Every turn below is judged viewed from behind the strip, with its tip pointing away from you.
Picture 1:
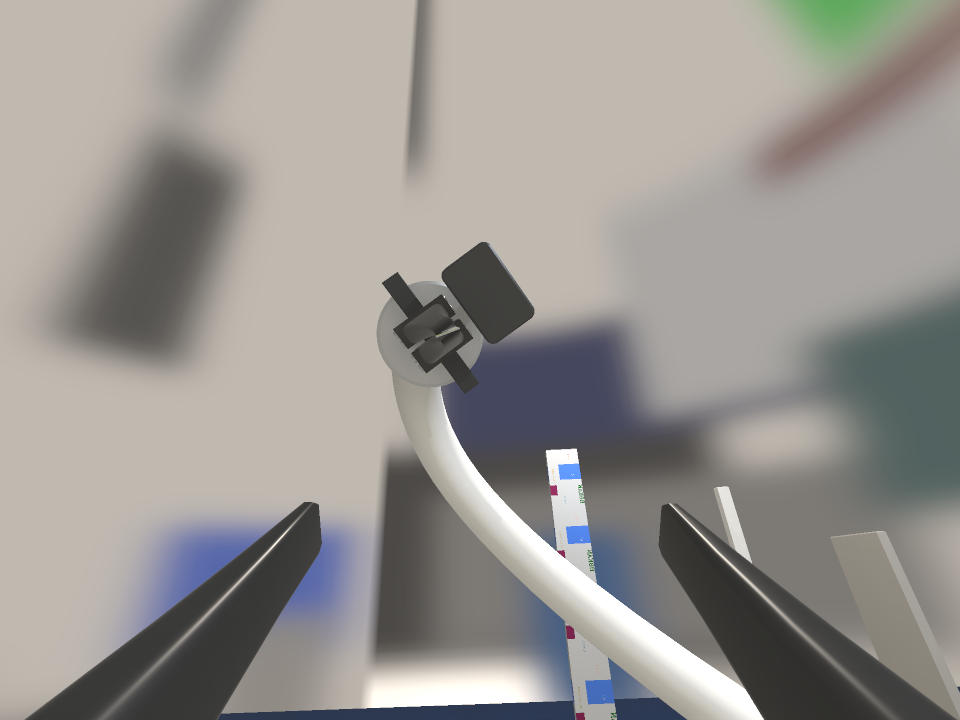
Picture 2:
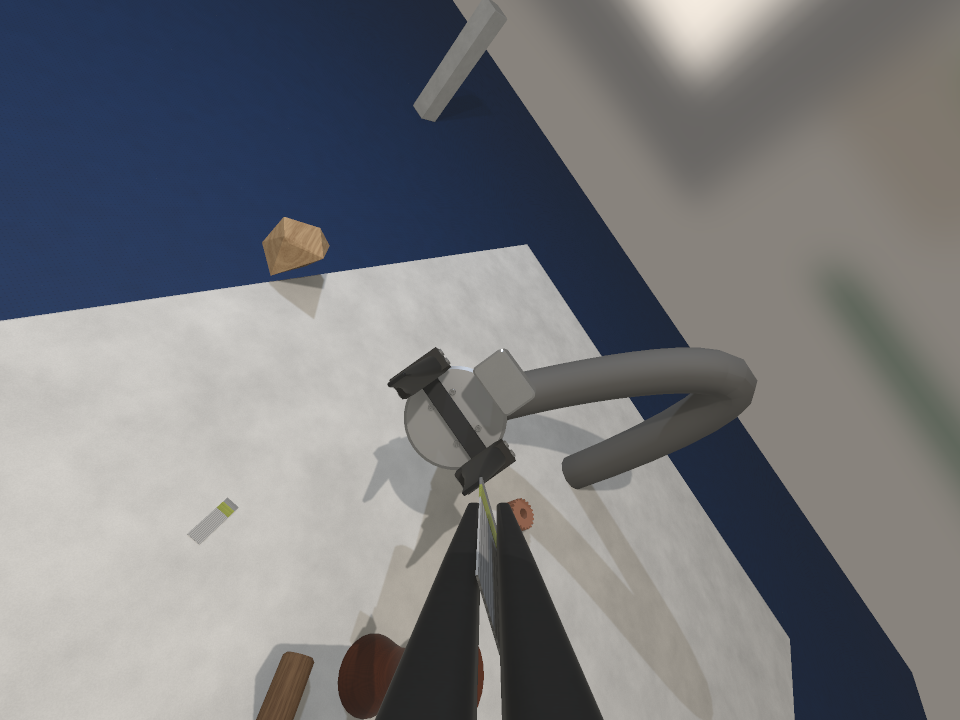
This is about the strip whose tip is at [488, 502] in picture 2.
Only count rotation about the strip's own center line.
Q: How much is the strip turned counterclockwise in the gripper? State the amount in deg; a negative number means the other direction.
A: 16

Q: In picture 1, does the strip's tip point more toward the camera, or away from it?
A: toward
